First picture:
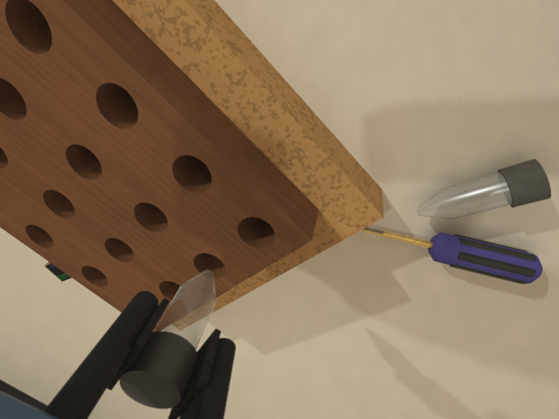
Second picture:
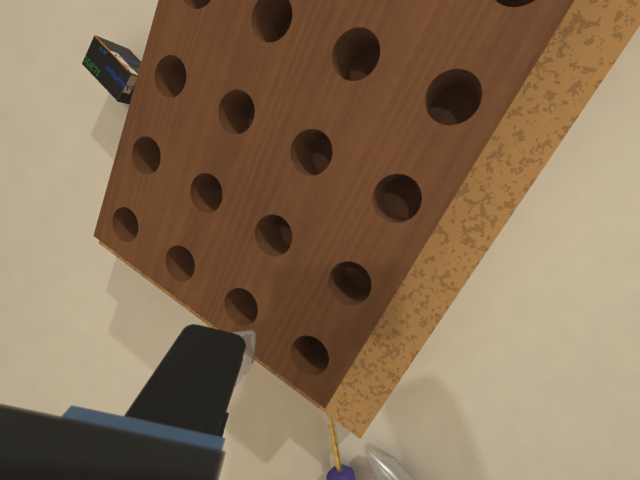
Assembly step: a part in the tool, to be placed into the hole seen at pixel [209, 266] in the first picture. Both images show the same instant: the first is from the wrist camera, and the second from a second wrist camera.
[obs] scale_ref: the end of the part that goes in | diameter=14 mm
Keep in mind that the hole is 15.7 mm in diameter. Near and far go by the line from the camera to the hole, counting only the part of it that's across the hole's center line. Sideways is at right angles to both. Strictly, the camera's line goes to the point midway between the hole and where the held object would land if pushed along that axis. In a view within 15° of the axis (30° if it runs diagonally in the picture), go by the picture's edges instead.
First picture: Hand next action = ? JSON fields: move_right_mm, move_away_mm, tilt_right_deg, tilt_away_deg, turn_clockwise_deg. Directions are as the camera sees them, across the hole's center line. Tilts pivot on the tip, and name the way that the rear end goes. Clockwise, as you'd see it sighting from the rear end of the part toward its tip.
{"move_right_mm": -1.3, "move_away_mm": 13.8, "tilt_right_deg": -2, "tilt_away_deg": 7, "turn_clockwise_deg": 0}
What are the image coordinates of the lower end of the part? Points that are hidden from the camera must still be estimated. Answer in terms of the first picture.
(209, 273)
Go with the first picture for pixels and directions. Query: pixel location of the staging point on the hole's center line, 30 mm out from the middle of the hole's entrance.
(176, 321)
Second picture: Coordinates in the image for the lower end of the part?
(251, 334)
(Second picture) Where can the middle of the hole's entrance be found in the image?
(240, 306)
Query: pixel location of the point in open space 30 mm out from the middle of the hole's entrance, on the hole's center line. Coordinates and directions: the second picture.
(188, 336)
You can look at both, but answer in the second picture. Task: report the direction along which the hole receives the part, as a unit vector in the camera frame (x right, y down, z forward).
[0.36, -0.14, 0.92]
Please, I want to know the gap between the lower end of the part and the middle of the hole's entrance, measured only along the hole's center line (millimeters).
13.9
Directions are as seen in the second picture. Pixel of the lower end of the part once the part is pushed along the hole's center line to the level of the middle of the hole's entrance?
(270, 320)
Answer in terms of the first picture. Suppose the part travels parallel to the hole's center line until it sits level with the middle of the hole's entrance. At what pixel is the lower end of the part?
(222, 249)
